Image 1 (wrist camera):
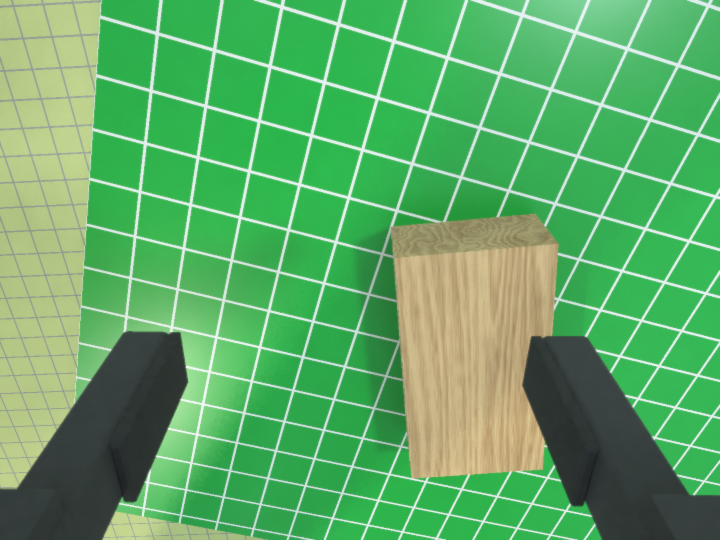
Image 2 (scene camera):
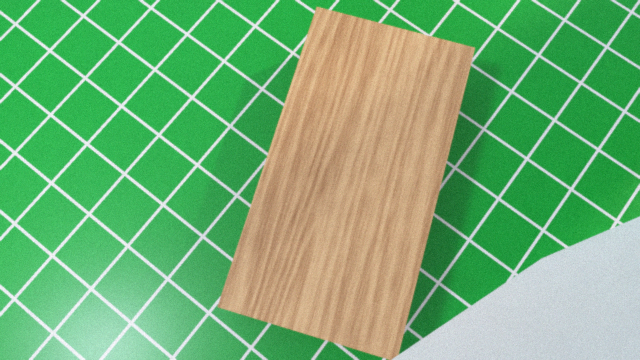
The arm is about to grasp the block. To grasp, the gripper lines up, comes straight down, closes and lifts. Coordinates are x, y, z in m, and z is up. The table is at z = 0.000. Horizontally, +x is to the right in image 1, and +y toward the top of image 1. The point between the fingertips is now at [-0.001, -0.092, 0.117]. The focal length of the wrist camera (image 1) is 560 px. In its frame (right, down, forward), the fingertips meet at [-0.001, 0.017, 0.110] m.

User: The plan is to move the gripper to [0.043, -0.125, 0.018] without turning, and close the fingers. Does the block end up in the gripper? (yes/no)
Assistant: yes

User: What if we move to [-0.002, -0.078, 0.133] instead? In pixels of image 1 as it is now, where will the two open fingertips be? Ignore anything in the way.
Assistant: [136, 346] and [558, 350]

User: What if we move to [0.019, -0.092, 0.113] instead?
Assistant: [287, 347] and [618, 350]

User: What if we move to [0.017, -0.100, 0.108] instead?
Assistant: [282, 362] and [590, 366]

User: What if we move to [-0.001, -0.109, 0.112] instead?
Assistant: [201, 408] and [510, 411]
